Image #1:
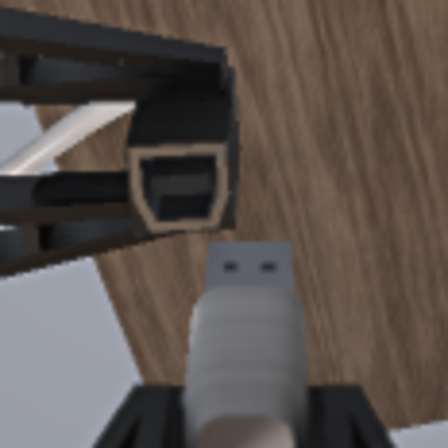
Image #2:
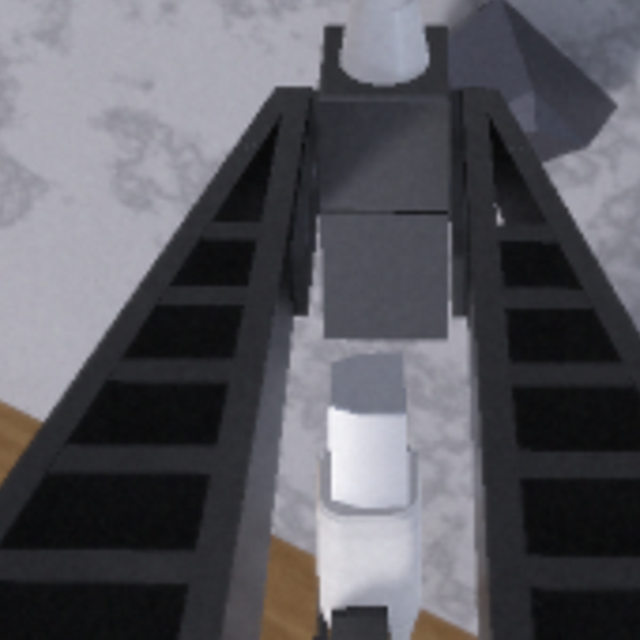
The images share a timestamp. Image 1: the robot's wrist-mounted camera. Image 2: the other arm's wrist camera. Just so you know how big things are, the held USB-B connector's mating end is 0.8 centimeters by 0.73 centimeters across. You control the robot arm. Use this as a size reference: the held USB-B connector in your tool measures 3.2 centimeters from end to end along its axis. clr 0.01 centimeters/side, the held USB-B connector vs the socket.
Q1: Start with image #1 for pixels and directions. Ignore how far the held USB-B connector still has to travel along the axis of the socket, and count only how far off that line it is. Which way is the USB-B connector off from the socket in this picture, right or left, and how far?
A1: Right, 8.0 mm
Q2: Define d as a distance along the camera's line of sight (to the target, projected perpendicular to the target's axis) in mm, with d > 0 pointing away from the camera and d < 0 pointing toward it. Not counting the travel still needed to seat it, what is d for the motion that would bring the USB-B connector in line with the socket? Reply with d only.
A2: -0.9
